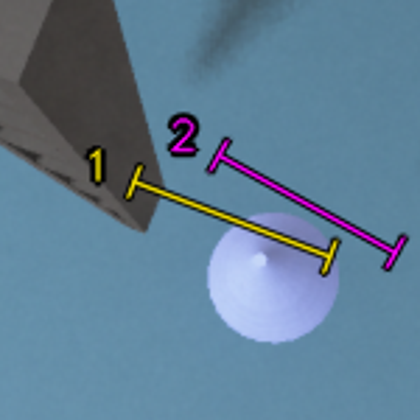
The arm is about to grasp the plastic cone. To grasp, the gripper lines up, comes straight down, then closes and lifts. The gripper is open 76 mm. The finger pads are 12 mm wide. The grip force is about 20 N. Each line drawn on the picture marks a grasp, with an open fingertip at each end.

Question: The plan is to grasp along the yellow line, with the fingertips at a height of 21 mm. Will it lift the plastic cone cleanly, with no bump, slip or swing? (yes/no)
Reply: no
